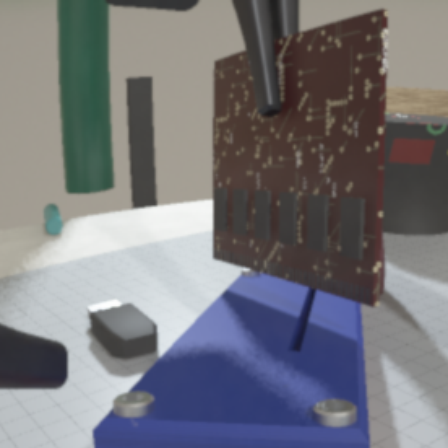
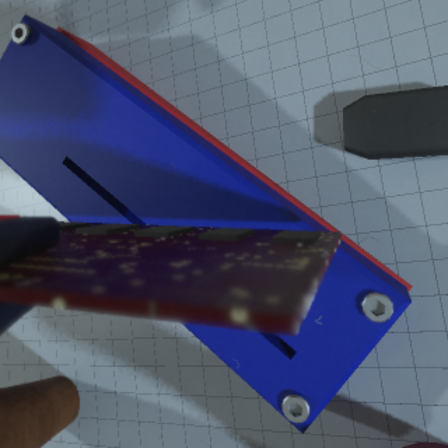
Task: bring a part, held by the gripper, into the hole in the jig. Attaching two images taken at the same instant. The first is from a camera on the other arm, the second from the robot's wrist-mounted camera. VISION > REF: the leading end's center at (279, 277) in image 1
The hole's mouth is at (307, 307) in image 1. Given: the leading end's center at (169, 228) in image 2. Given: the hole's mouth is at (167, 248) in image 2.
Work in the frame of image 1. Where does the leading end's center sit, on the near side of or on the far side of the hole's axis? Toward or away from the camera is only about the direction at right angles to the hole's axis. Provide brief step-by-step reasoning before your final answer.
Image 1: leading end at (279, 277), hole at (307, 307)
Image 2: leading end at (169, 228), hole at (167, 248)
Let g be the gap along the axis, d the offset away from image 1's camera, and s the offset to the right in image 1
s ≈ -7.7 mm
In image 1 it looks 7.9 mm out along the axis: 0.98 g + 0.21 d = 7.9
In image 2 it looks -4.6 mm across the axis (down is positive): 0.75 d + 0.66 s = -4.6
Solving: g = 7.9 mm, d = 0.6 mm
=> Far side
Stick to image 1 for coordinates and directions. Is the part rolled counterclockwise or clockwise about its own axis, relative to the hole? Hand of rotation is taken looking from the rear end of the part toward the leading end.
Counterclockwise
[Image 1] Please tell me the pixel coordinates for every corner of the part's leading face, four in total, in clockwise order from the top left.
(215, 260), (219, 259), (372, 305), (367, 306)
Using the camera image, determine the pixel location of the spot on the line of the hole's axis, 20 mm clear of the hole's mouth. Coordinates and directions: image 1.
(308, 234)
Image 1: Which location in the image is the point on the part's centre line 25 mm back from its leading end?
(280, 185)
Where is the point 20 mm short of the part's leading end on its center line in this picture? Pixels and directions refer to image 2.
(127, 237)
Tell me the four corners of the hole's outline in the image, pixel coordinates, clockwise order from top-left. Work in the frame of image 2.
(68, 157), (293, 349), (287, 357), (64, 165)
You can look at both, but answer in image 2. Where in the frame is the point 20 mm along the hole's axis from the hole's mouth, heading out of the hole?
(128, 259)
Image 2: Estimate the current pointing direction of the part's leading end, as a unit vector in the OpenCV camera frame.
[0.31, 0.02, 0.95]
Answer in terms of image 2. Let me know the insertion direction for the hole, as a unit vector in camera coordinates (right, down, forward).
[0.32, 0.02, 0.95]
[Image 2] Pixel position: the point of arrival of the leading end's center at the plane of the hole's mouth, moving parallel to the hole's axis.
(182, 225)
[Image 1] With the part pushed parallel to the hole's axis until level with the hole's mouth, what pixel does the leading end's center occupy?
(278, 306)
